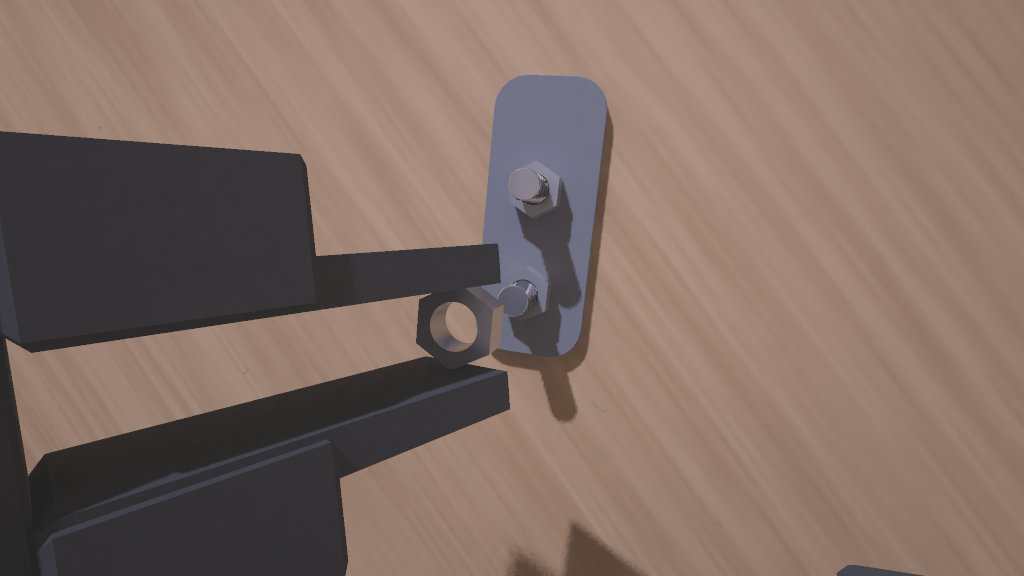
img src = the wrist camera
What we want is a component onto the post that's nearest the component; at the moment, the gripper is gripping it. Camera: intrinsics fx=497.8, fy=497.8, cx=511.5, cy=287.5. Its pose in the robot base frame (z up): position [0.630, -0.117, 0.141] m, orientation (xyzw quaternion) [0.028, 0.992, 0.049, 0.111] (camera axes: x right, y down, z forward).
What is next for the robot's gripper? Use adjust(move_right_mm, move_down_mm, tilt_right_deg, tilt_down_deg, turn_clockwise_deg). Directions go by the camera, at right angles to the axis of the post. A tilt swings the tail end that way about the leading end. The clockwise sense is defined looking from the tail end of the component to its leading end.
adjust(0.5, 1.1, 2, 0, 0)
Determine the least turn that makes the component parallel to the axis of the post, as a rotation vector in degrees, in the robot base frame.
[0, -2, 0]
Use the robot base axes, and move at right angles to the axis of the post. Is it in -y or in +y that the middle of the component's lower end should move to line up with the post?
+y
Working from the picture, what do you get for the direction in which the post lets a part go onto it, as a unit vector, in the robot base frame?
[0.00, 0.00, -1.00]
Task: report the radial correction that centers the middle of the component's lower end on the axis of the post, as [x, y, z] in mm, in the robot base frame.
[-0.4, 1.2, 0.0]
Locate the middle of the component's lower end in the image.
(467, 319)
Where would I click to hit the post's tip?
(512, 301)
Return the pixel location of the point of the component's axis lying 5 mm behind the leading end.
(457, 324)
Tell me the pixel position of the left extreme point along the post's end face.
(497, 300)
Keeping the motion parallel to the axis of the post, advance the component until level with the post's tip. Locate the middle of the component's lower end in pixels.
(510, 296)
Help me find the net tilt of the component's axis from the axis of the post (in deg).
2 degrees
